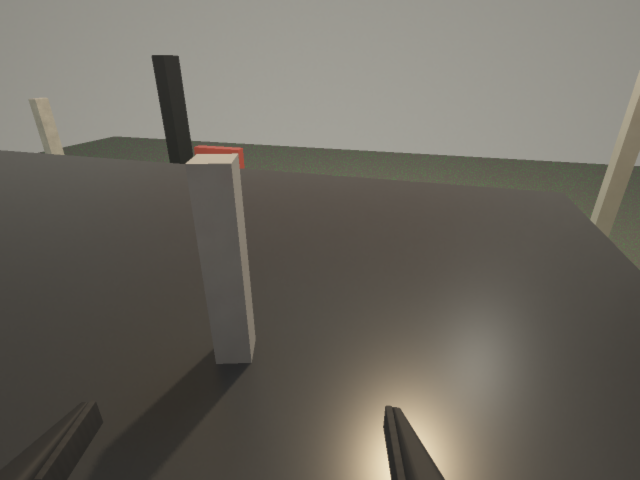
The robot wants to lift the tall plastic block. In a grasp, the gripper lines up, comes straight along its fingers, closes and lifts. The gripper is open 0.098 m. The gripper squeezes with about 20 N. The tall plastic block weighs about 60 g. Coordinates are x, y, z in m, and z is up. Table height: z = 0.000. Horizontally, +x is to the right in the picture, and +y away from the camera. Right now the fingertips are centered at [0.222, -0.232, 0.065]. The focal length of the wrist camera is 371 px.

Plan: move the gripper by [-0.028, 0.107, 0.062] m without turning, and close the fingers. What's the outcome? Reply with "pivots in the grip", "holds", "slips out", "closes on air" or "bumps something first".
holds

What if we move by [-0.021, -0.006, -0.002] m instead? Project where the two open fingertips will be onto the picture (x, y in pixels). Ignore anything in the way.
[26, 430] and [321, 436]

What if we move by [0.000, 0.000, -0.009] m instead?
[106, 428] and [382, 433]

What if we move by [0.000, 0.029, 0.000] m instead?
[136, 353] and [372, 356]

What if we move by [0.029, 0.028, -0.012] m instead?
[211, 375] and [440, 379]

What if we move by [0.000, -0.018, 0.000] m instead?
[68, 461] and [393, 467]

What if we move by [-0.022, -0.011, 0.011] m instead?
[1, 415] and [320, 421]

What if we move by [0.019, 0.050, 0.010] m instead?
[195, 303] and [411, 305]
